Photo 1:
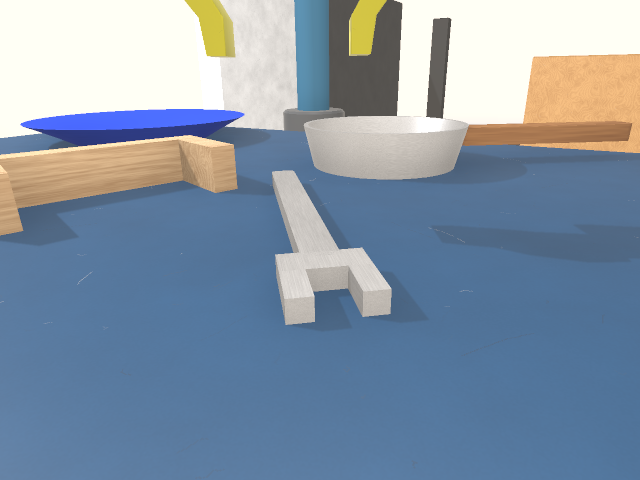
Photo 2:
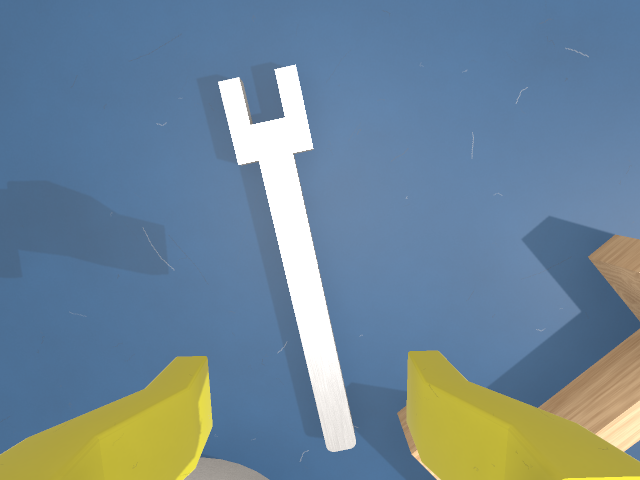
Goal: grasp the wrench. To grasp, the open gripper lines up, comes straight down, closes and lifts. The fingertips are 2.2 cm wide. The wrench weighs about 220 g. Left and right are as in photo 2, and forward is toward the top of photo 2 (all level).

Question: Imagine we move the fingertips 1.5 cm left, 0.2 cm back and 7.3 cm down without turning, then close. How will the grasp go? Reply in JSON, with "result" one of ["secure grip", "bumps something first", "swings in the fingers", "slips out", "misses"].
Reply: {"result": "secure grip"}

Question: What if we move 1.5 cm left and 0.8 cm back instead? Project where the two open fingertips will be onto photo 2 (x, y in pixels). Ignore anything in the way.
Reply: (158, 420) and (353, 415)

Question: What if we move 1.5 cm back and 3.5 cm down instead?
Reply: (237, 376) and (382, 372)

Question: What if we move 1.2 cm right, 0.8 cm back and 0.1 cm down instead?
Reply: (255, 416) and (447, 411)
